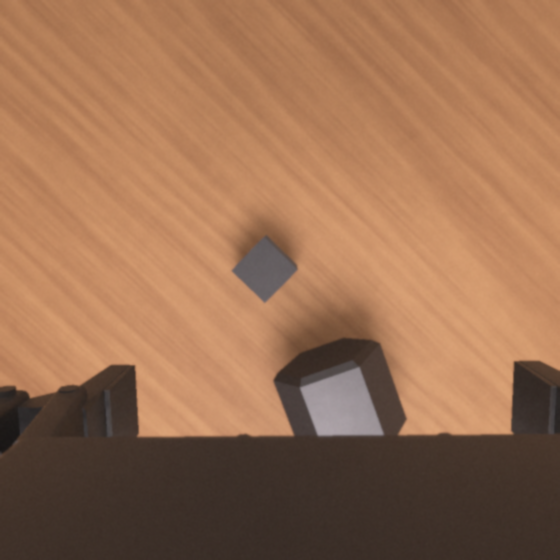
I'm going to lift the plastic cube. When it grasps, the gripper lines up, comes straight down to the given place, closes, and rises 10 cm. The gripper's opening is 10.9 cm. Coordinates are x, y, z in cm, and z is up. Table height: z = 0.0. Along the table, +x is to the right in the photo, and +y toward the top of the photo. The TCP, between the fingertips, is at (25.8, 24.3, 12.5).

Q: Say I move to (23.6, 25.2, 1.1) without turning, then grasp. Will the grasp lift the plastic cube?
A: No.
